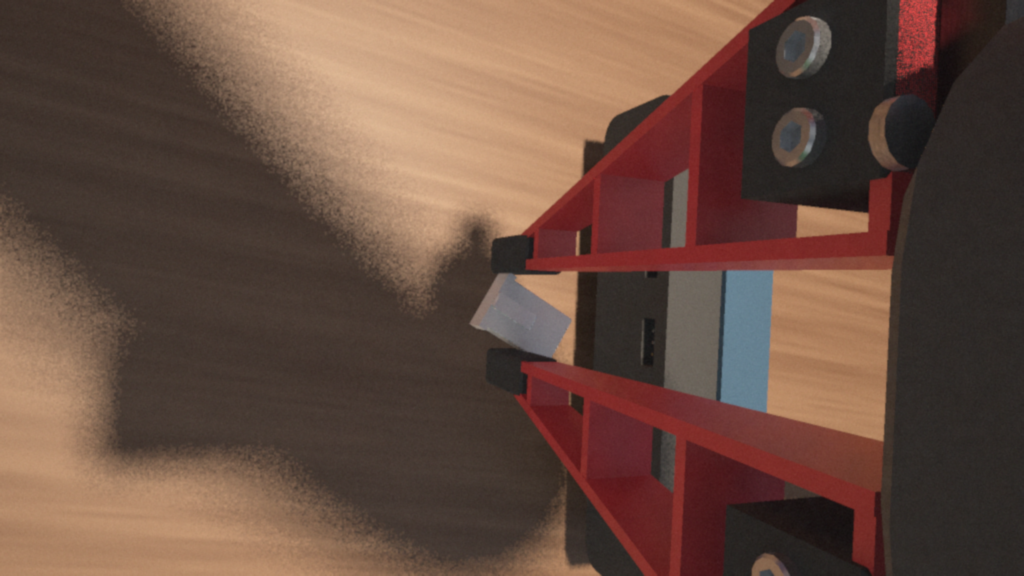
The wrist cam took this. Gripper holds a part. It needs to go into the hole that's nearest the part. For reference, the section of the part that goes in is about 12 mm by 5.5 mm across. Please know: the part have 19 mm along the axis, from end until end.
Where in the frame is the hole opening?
(647, 342)

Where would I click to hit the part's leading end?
(555, 341)

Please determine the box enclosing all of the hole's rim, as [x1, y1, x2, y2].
[640, 317, 655, 368]

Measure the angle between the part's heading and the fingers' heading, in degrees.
88

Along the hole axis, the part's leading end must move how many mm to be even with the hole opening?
29.4 mm

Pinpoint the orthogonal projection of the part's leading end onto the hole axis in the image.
(542, 340)

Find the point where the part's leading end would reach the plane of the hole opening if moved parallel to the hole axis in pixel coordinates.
(663, 343)

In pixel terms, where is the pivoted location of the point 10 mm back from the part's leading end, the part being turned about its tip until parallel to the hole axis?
(514, 340)

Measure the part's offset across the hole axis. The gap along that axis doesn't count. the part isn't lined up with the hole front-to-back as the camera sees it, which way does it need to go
back, away from the camera

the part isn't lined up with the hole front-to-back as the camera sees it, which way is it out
forward, toward the camera

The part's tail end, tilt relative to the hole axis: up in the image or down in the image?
up

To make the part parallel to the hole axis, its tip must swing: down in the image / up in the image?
up

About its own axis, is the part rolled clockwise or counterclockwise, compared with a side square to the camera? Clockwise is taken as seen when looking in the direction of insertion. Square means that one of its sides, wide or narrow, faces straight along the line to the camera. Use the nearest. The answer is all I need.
counterclockwise

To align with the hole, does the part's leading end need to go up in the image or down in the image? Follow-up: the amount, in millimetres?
0.1 mm up

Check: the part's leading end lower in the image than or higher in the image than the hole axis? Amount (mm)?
0.1 mm lower

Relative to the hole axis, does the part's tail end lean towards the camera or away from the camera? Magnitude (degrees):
4° towards
